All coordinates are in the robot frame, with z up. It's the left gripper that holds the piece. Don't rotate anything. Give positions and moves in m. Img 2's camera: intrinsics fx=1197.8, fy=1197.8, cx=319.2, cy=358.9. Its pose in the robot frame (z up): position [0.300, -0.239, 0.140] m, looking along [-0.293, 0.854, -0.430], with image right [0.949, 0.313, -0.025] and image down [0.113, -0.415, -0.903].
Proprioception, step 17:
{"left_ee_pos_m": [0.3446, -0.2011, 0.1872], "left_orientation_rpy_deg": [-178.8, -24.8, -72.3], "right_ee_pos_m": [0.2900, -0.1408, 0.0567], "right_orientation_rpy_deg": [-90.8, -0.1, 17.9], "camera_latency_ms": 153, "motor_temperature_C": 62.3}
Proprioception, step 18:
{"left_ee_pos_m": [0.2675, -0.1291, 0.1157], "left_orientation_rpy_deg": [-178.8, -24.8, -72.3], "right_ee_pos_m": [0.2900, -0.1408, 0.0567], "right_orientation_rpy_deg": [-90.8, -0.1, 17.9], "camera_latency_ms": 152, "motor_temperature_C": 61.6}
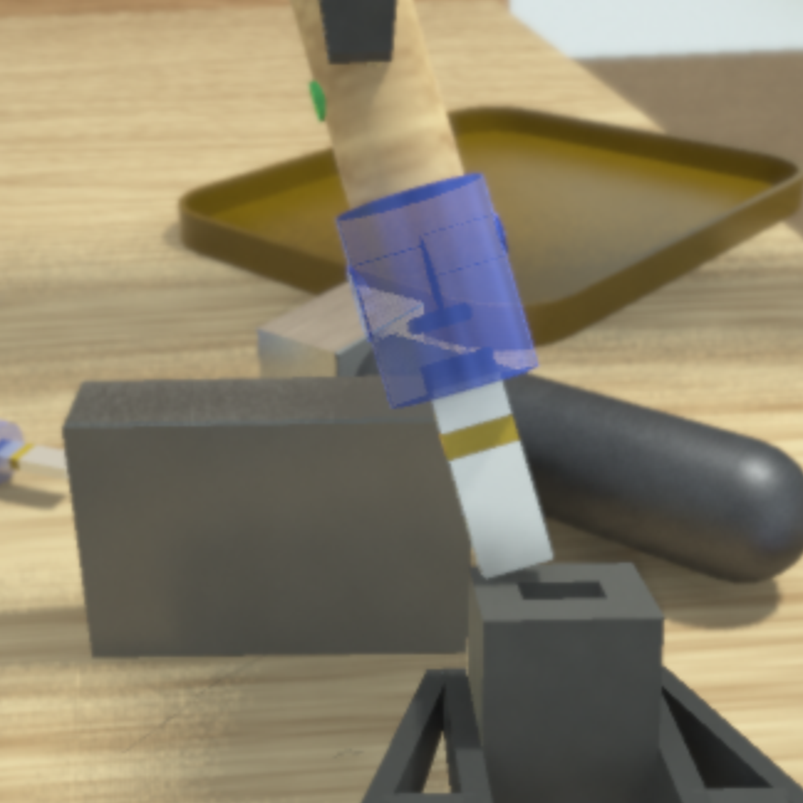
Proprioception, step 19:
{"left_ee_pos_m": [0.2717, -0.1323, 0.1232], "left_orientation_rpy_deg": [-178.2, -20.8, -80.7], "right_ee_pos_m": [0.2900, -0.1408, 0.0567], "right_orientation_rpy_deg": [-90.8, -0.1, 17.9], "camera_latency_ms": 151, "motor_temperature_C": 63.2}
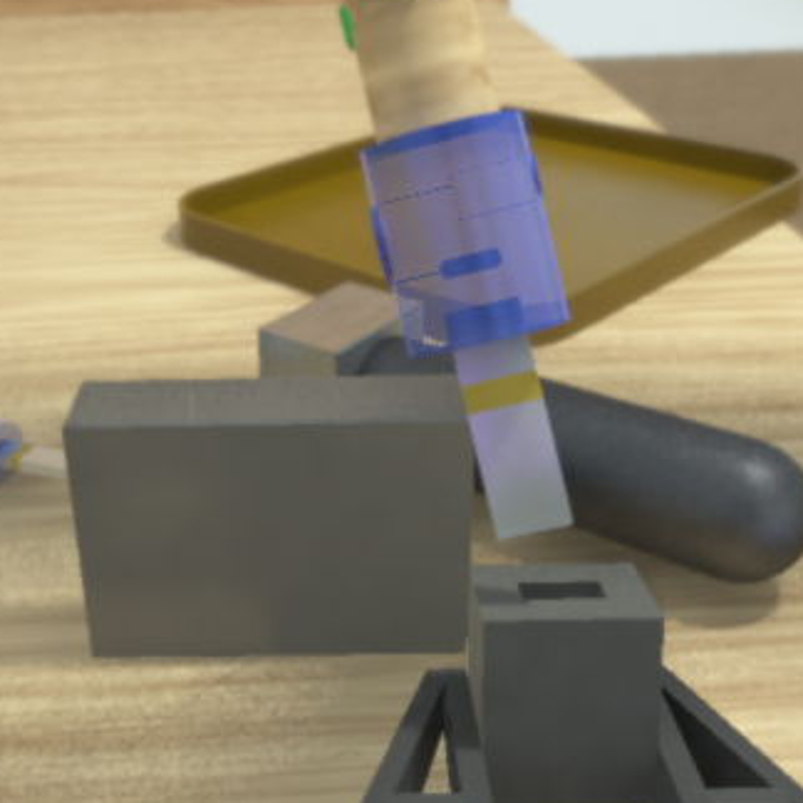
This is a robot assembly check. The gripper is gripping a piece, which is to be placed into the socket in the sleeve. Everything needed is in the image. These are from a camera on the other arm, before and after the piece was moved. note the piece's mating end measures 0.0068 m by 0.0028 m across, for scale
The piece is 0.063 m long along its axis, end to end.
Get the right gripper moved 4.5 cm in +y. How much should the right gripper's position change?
[0.0000, 0.0450, 0.0000]
